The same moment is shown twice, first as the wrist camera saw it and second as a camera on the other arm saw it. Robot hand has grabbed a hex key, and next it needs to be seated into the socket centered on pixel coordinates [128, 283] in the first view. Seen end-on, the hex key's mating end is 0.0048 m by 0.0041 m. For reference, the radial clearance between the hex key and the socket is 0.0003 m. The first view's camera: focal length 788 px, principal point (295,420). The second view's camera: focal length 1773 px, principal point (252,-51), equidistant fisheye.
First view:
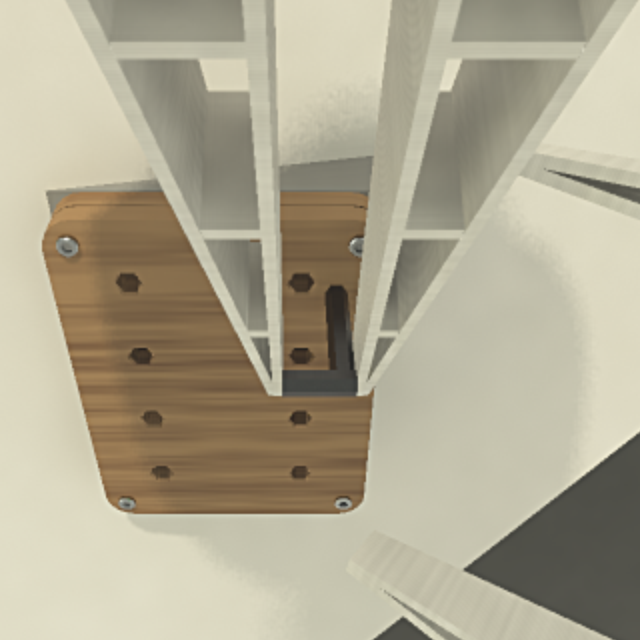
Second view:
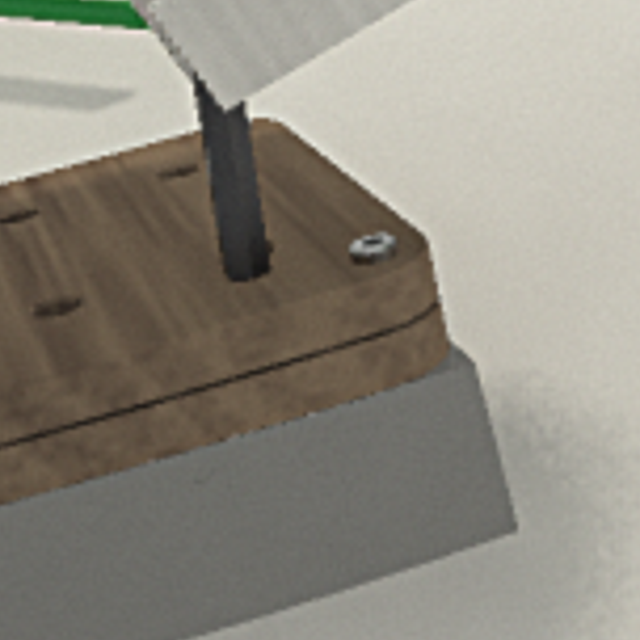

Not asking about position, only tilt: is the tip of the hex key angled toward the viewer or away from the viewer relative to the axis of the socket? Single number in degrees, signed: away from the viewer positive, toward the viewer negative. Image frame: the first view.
4
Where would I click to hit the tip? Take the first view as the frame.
(336,292)
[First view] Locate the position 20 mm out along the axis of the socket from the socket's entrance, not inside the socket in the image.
(112,344)
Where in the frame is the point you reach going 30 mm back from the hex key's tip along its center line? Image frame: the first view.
(343,379)
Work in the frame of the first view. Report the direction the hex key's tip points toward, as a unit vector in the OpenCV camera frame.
[0.00, -0.64, 0.76]
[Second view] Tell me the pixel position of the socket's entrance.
(180,170)
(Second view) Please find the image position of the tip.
(247,274)
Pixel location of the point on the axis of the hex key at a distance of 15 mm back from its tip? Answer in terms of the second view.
(223,122)
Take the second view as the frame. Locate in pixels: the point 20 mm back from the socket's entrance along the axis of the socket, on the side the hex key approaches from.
(141,7)
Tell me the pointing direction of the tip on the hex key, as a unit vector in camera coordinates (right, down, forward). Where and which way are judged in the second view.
[0.15, 0.98, 0.14]
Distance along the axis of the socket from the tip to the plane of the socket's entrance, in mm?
0.3 mm
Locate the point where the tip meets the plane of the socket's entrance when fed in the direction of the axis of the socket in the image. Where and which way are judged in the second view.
(248,277)
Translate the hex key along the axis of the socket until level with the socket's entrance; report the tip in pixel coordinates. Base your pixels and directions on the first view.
(336,291)
